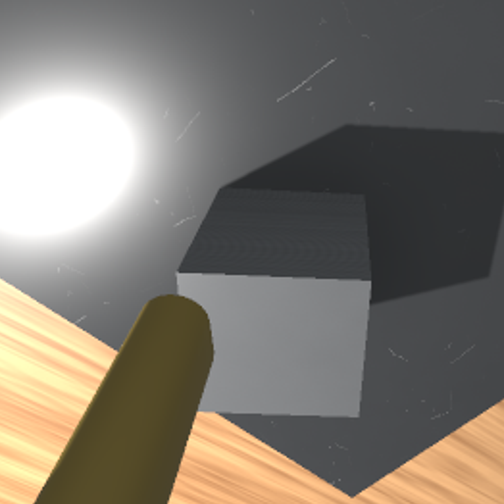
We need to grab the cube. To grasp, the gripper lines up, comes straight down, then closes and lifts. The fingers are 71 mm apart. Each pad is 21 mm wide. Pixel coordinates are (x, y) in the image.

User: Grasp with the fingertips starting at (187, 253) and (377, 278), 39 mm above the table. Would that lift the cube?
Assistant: Yes
